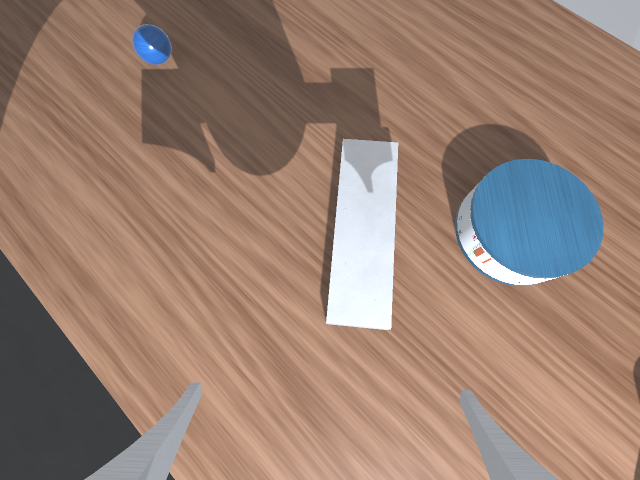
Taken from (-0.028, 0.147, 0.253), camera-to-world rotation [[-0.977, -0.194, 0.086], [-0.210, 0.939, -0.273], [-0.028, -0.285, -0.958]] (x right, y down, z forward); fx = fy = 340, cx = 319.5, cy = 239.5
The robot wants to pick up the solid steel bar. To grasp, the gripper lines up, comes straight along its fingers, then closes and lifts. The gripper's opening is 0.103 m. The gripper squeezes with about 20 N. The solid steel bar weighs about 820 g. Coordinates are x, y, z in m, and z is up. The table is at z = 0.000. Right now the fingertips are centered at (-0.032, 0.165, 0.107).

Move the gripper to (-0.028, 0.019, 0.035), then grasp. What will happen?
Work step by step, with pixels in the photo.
Open fingertips: (294, 159) and (437, 160)
Their height above the table: 0.035 m
Way in: clear.
Between the pads: nothing. They close 0.020 m short of it.
Answer: The fingers miss it, and close on air.
